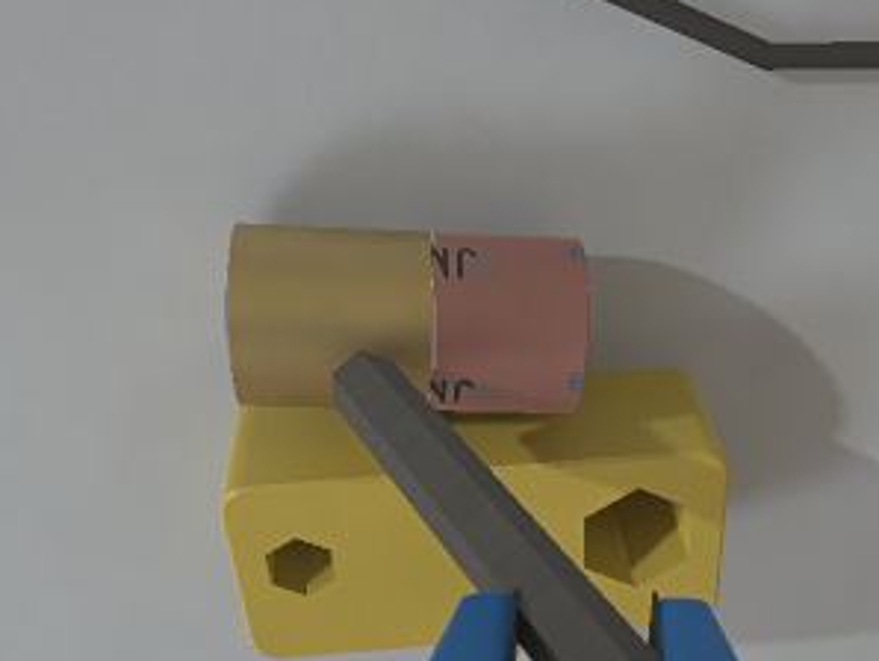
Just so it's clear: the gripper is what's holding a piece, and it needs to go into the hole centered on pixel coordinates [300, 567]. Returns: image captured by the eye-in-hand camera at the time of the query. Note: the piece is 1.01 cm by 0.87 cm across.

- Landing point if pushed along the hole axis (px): (362, 371)
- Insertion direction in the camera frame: [-0.10, -0.62, 0.78]

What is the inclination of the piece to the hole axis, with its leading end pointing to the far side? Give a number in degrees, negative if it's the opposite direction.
+4

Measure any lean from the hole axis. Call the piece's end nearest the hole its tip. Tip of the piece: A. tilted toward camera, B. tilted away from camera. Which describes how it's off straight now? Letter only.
B

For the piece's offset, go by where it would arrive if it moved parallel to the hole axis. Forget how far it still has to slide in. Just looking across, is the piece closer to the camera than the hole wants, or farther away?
closer
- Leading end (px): (362, 382)
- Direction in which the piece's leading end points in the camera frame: [-0.47, -0.55, 0.69]

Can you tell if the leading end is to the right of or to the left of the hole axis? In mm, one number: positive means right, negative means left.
+7.2

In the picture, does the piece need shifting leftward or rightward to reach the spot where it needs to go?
It needs shifting leftward.

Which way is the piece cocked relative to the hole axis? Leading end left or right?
Left
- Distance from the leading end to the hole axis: 36.0 mm
